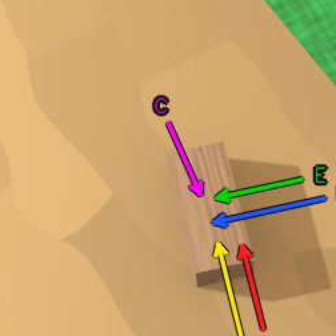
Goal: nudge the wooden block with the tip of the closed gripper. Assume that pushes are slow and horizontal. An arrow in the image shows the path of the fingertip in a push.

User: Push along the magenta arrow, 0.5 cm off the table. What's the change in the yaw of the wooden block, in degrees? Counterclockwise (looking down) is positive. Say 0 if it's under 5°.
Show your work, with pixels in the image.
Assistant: The push goes from (168, 123) to (200, 194).
In the image, it goes mostly down.
The center of mass is at (210, 214).
The push's line passes through the center of mass.
Pushing down, through the center of mass, slides it with almost no turn.
Answer: 0
